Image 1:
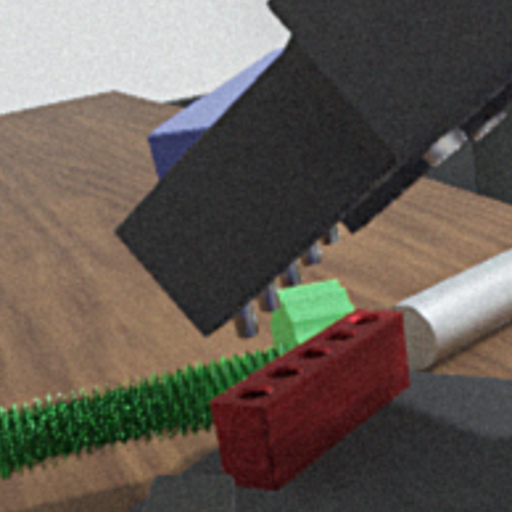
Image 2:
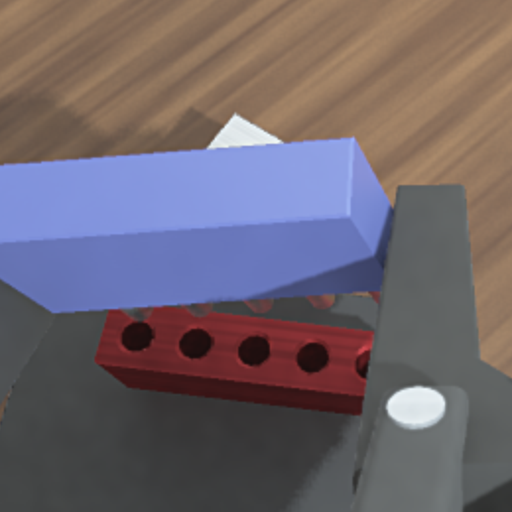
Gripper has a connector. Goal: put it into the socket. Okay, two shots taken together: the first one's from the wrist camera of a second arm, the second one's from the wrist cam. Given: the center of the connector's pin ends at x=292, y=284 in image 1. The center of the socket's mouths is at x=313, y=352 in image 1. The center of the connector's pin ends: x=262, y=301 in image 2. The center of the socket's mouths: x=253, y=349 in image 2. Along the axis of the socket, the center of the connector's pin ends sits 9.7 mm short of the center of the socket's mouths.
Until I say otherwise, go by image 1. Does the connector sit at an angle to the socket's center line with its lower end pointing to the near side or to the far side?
far side
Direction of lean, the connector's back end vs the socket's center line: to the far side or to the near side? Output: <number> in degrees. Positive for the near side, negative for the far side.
+7
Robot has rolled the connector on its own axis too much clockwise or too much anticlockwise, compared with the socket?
anticlockwise
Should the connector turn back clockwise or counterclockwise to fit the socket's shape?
clockwise
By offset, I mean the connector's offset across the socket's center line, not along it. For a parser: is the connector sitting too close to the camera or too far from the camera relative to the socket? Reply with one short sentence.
It is too far from the camera.
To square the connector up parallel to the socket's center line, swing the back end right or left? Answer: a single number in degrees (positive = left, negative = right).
-5
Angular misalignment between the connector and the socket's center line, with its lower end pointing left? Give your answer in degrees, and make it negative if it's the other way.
-5
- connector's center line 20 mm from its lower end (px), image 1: x=261, y=157
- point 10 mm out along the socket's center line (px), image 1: x=304, y=288
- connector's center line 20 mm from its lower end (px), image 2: x=197, y=236
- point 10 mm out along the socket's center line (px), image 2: x=235, y=326
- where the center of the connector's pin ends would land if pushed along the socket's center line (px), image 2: x=277, y=325
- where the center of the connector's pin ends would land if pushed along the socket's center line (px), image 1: x=300, y=346
